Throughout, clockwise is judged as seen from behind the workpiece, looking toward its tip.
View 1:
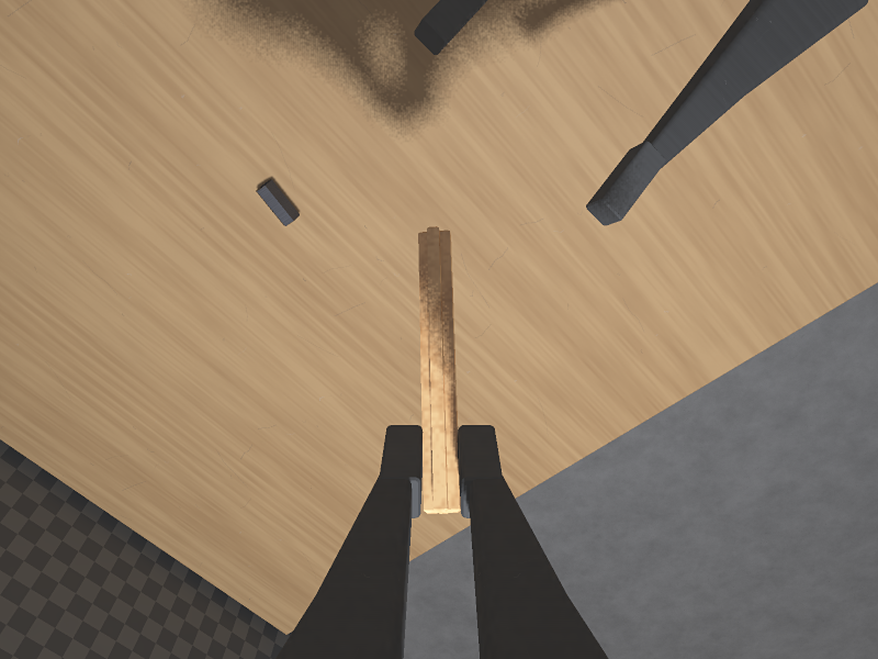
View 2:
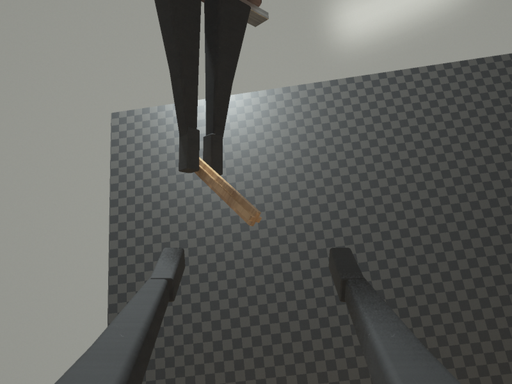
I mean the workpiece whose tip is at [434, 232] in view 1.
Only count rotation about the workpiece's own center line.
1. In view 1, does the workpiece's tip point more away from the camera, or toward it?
Away
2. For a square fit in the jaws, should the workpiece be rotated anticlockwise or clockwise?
Clockwise
